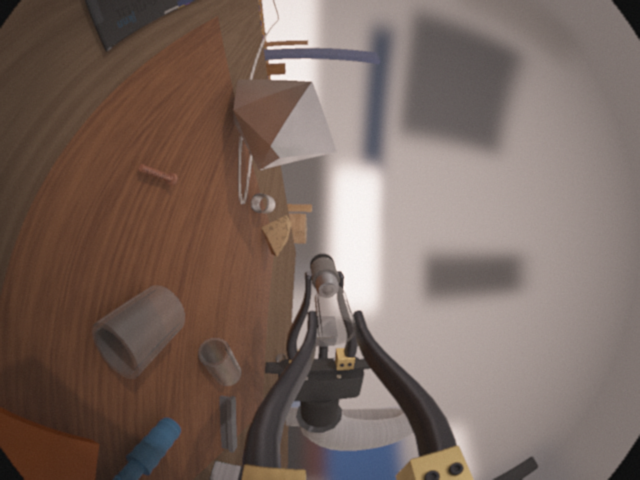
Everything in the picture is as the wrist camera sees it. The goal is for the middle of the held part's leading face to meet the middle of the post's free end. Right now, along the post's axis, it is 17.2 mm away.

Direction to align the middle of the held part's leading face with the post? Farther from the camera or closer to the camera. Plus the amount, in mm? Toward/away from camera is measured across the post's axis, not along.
4 mm farther

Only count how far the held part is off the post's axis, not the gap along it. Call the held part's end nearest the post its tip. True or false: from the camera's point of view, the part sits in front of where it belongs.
True

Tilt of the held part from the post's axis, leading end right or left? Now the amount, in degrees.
1 deg right
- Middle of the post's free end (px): [327, 290]
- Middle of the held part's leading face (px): [330, 298]
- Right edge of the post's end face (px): [336, 288]
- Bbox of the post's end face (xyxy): [318, 282, 336, 298]
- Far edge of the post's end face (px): [329, 297]
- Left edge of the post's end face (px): [319, 292]
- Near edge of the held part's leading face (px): [327, 284]
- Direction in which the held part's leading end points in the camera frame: [-0.06, -0.33, 0.94]
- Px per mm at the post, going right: 1.4
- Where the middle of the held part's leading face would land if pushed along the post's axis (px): [327, 285]
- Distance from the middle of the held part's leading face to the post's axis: 5 mm
